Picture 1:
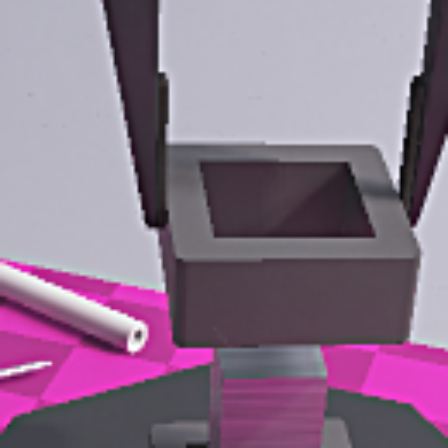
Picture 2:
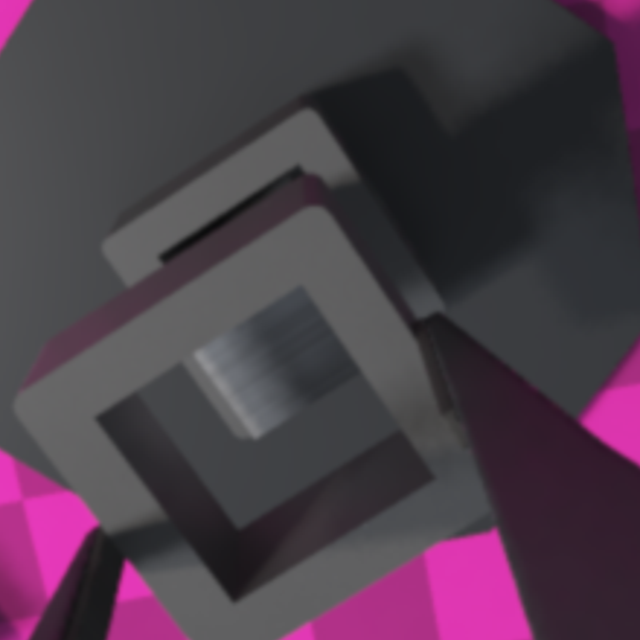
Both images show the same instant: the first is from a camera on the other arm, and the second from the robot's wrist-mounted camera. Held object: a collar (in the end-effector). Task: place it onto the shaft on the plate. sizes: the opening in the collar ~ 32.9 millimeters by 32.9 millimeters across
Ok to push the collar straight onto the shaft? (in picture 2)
Yes. It's lined up and straight, so push it straight on.
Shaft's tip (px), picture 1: (269, 348)
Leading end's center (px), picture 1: (278, 283)
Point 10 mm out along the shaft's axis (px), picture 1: (271, 310)
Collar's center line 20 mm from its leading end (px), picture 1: (284, 201)
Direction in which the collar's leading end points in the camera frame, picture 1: [-0.09, 0.79, 0.61]
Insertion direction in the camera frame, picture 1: [-0.09, 0.79, 0.61]
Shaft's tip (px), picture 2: (274, 347)
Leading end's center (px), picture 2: (268, 389)
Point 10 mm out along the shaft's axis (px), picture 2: (274, 369)
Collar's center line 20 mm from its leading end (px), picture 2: (266, 445)
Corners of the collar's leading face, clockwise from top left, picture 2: (36, 347), (314, 166), (493, 430), (224, 597)
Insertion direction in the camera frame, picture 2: [-0.03, -0.21, 0.98]
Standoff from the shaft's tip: 17.0 mm
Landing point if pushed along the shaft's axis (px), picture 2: (268, 350)
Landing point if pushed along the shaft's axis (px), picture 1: (273, 348)
